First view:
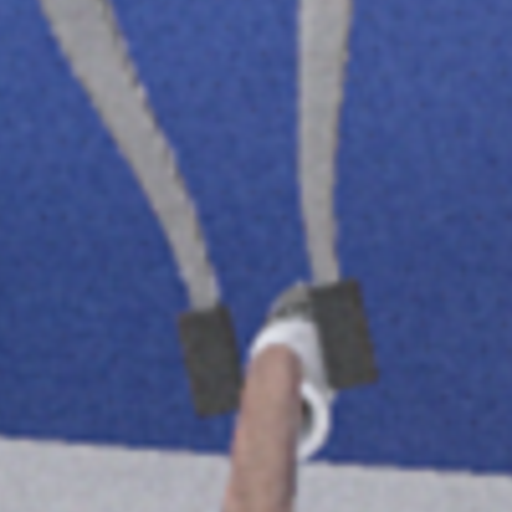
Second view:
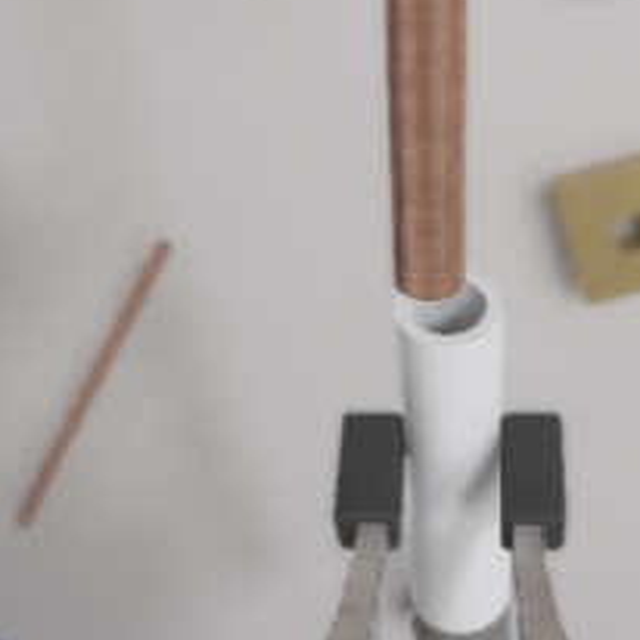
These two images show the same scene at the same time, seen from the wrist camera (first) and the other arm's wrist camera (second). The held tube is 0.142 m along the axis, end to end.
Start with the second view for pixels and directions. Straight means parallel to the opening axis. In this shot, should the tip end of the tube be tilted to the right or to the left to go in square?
It should be tilted to the right.
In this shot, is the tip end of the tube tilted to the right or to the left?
It's tilted to the left.
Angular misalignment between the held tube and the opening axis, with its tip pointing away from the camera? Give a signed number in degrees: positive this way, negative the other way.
-6.9
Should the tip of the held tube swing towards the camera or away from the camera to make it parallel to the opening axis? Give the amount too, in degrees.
away, 6.9 degrees
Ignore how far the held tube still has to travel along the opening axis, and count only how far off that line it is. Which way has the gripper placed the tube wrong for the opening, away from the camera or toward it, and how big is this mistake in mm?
Toward the camera, 8 mm.
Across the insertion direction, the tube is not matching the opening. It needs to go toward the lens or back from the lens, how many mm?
Back from the lens, 8 mm.
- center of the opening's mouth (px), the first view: [283, 419]
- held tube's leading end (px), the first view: [276, 369]
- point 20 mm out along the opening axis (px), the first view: [277, 444]
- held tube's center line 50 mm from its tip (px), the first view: [260, 496]
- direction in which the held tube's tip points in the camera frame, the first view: [0.04, -0.18, 0.98]
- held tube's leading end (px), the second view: [429, 278]
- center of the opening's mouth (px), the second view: [447, 305]
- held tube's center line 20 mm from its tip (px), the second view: [426, 83]
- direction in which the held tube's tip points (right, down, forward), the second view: [-0.02, 0.82, 0.57]
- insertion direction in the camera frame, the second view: [0.00, 0.75, 0.66]
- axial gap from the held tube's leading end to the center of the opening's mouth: 12 mm
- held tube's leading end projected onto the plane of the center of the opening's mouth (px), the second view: [433, 362]
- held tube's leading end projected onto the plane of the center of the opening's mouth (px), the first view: [280, 358]
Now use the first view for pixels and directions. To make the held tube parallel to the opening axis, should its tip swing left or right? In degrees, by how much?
right, 0.4 degrees
